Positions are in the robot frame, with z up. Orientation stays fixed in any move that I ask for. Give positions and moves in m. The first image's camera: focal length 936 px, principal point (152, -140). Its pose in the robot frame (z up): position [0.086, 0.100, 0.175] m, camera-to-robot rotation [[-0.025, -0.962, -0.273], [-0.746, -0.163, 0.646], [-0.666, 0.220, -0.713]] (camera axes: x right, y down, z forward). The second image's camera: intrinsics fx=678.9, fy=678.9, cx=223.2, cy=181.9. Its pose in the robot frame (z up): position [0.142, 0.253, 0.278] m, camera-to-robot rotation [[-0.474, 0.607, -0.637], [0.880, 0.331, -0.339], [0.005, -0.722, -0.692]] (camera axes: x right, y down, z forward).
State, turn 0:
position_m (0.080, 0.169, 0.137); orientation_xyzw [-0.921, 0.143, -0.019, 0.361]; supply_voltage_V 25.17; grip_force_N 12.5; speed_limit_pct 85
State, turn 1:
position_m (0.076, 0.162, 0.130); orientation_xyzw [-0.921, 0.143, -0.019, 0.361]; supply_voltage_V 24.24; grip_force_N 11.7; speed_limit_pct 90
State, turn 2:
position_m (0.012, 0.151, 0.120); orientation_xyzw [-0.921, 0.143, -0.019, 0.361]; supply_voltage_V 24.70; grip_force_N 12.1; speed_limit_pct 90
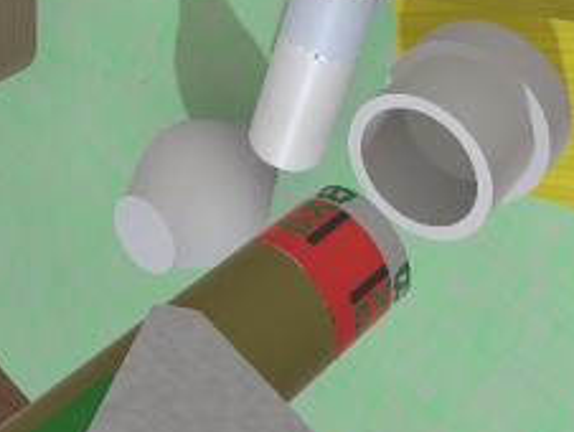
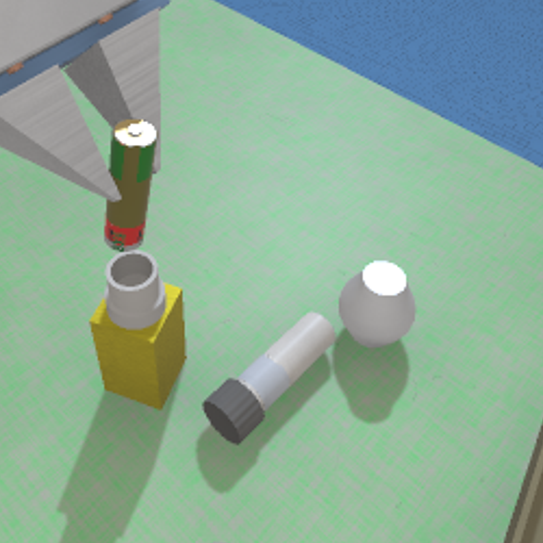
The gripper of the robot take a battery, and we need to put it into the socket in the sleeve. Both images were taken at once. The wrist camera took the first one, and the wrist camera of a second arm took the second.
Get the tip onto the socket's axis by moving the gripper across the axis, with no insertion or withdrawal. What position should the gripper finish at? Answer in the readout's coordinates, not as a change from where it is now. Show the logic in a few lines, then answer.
Now at (0.012, 0.151, 0.120)
Move by (0.000, 0.002, 0.000)
x: 0.012 + 0.000 = 0.012
y: 0.151 + 0.002 = 0.153
z: 0.120 + 0.000 = 0.120
=> (0.012, 0.153, 0.120)
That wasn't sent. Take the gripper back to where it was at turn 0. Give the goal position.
(0.080, 0.169, 0.137)
